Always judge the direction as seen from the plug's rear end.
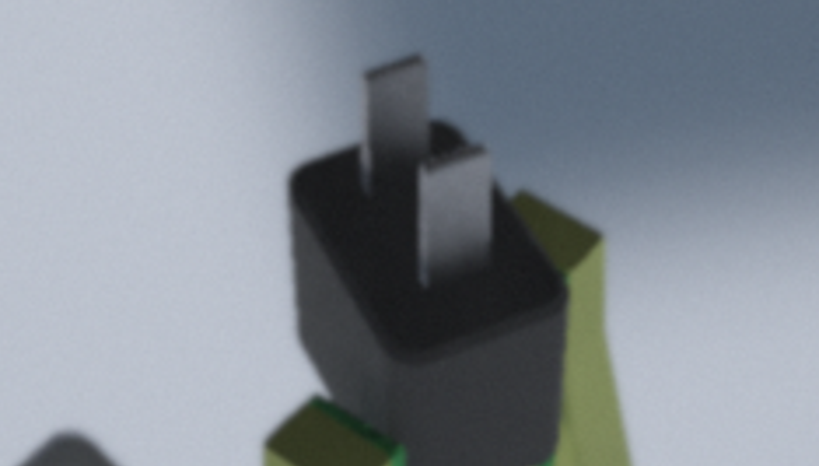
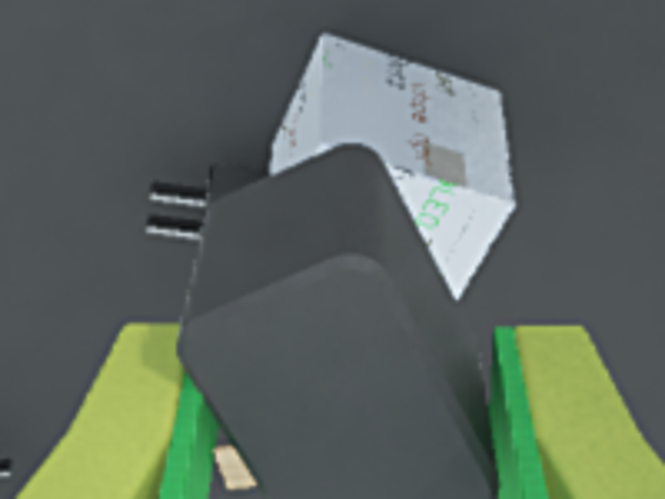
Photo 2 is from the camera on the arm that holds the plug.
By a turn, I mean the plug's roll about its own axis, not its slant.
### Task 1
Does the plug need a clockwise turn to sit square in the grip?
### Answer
yes
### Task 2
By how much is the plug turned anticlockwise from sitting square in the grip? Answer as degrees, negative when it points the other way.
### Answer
26
